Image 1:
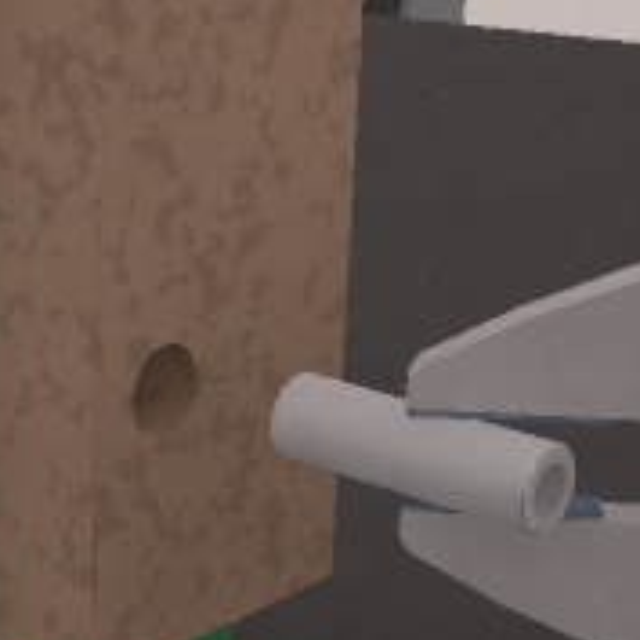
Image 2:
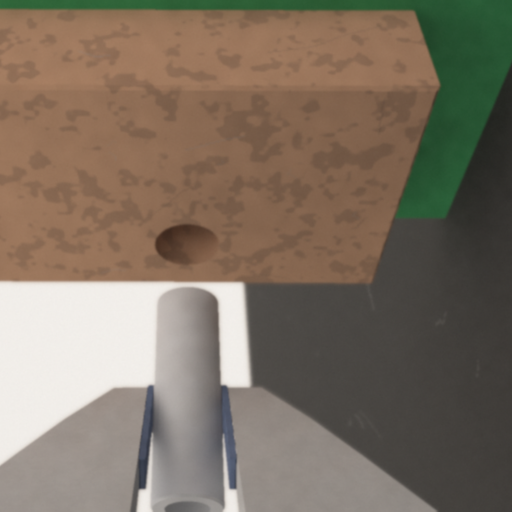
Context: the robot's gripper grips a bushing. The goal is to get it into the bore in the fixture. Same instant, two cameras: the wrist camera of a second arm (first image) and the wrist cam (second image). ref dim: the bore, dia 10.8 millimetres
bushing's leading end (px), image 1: (298, 414)
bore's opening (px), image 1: (165, 391)
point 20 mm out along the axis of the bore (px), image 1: (309, 435)
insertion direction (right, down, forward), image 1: [-0.66, -0.25, 0.70]
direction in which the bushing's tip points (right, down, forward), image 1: [-0.66, -0.25, 0.70]
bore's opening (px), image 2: (187, 245)
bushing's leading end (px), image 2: (187, 304)
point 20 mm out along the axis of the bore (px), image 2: (186, 348)
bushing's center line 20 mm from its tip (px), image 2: (187, 429)
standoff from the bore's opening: 15 mm
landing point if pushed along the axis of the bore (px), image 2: (187, 227)
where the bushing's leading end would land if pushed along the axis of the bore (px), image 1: (191, 382)

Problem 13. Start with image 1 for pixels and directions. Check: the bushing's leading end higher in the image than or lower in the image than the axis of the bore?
higher

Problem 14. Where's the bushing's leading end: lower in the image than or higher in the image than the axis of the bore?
higher

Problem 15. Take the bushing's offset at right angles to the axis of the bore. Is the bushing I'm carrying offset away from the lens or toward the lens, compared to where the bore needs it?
It's offset away from the lens.

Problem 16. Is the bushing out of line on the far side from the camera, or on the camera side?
On the far side from the camera, 4 mm.

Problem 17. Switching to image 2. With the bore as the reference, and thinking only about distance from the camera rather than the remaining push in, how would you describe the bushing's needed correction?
Further from the camera

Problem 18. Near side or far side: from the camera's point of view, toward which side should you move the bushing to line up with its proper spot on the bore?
Far side
